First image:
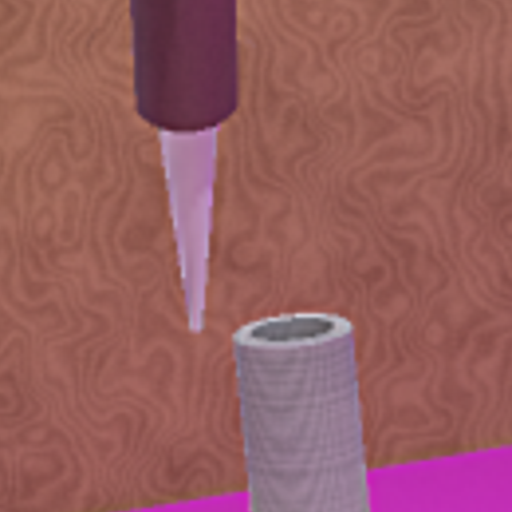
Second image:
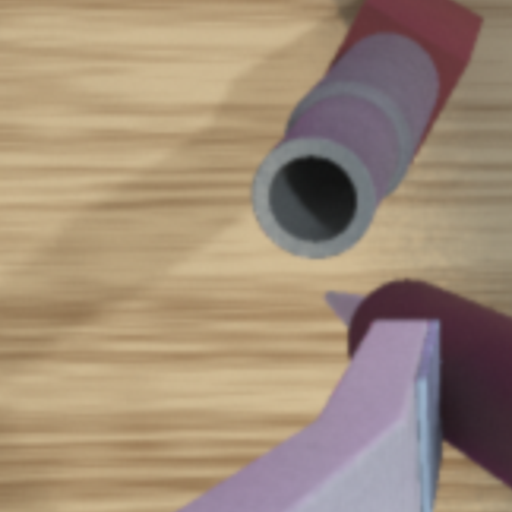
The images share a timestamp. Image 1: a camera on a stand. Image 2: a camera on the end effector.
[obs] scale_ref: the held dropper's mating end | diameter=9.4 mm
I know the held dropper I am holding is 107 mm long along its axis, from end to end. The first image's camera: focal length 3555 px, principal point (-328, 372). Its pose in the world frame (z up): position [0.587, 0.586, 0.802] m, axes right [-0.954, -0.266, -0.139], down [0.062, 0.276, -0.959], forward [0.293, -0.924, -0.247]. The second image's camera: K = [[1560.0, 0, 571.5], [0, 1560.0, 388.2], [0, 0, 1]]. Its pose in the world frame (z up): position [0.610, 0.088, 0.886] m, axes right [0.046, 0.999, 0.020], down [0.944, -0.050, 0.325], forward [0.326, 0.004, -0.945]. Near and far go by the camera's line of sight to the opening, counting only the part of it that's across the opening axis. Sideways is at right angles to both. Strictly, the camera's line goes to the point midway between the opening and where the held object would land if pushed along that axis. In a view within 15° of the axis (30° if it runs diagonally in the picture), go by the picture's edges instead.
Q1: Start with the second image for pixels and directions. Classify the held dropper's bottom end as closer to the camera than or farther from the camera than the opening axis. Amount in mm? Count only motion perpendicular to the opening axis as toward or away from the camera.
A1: 11 mm farther
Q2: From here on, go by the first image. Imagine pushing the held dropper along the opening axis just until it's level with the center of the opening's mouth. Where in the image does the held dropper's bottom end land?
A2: (197, 337)
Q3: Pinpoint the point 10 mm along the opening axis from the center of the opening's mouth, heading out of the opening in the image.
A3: (286, 266)
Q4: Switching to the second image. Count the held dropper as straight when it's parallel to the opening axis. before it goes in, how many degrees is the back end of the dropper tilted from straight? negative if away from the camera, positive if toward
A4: +17.2°
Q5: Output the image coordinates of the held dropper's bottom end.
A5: (330, 297)
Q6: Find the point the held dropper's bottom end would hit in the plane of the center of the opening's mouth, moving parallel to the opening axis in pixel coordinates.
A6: (331, 294)
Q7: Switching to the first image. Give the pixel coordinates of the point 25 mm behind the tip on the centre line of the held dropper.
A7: (190, 193)
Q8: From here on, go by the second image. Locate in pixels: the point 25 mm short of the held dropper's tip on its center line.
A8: (373, 321)
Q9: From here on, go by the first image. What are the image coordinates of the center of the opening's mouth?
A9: (292, 329)
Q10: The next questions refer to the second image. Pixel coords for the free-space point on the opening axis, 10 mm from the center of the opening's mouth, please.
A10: (303, 214)
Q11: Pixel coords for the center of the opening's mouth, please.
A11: (313, 199)
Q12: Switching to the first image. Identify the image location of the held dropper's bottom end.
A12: (196, 328)
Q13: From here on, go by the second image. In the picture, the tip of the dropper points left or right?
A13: left
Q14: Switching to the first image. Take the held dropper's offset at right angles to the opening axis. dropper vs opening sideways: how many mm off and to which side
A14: 15 mm, left
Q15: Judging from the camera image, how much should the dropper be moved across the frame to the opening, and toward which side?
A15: 15 mm toward the right
